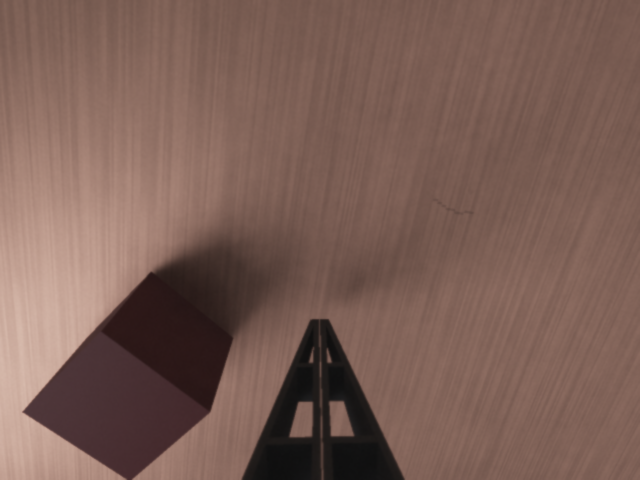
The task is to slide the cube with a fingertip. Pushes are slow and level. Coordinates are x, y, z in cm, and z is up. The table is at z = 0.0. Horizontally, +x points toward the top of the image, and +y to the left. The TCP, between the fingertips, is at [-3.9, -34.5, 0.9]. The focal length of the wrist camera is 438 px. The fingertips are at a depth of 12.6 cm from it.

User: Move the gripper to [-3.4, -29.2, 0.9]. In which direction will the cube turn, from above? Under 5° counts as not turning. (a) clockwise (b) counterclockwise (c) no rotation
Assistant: b

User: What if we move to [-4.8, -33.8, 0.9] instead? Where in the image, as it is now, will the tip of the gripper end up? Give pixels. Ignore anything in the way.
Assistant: [295, 351]

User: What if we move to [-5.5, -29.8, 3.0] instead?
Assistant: [135, 425]
